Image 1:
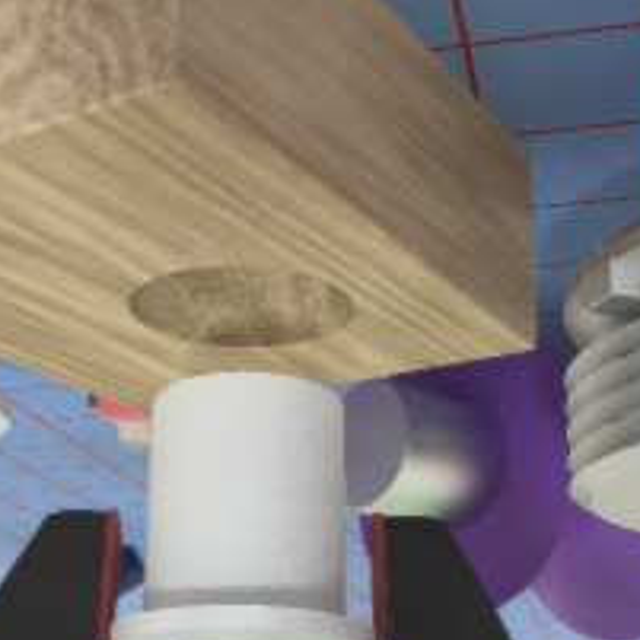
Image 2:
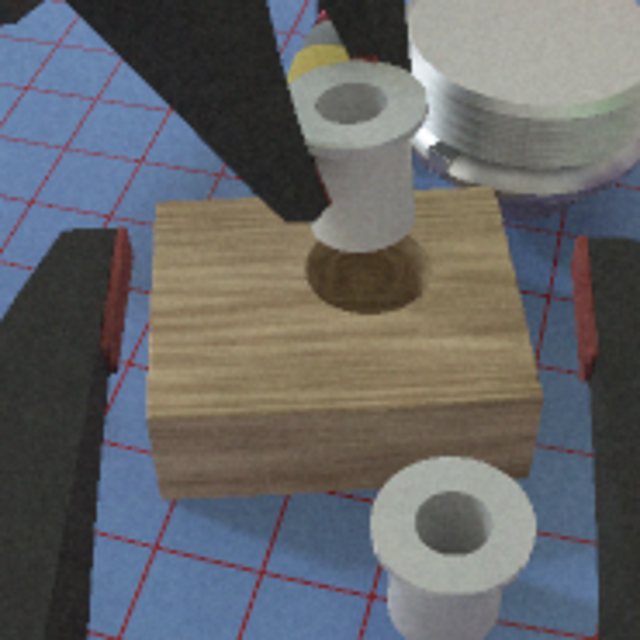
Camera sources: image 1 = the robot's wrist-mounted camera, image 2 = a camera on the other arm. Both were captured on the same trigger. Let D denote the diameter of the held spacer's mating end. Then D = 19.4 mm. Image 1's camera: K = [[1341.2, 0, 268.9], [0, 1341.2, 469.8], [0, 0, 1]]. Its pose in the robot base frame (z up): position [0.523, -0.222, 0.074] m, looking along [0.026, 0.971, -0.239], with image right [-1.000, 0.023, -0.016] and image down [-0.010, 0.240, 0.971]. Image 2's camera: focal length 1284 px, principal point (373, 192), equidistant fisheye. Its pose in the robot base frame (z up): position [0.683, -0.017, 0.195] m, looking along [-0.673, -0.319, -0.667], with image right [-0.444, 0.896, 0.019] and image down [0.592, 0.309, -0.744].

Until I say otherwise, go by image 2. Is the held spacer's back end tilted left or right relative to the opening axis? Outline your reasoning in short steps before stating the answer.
Leading end at (362, 216)
20 mm back along its center line: (353, 128)
If it were straight, that would be at (364, 131)
The difference has a component of 10.4 px left
At about 5.8 px/mm, that's 10.4 / 5.8 = 1.8 mm
Its back end leans asin(1.8 / 20) = 5° that way, so its leading end points right
Answer: left
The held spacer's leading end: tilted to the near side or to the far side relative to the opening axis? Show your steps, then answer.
If it were straight, the held spacer would be seen about 47° from end-on
It's seen about 50° from end-on
Its back end leans 50 - 47 = 3° to the far side, so its leading end points to the near side
Answer: near side
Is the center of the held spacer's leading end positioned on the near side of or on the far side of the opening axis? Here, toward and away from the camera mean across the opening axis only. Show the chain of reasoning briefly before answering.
Image 2: leading end at (362, 216), opening at (368, 268)
Image 1: leading end at (248, 410), opening at (242, 309)
Let g be the gap along the axis, d the offset away from image 2's camera, and s the offset to the right in image 2
s ≈ -1.3 mm
In image 2 it looks 9.3 mm out along the axis: 0.7 g + 0.71 d = 9.3
In image 1 it looks 10.1 mm out along the axis: 0.94 g - 0.17 d + 0.31 s = 10.1
Solving: g = 11.5 mm, d = 1.8 mm
Answer: far side
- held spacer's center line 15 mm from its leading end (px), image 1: (245, 552)
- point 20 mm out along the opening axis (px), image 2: (370, 188)
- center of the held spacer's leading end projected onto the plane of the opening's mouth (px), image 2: (361, 261)
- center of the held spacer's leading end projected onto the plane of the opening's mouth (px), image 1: (250, 303)
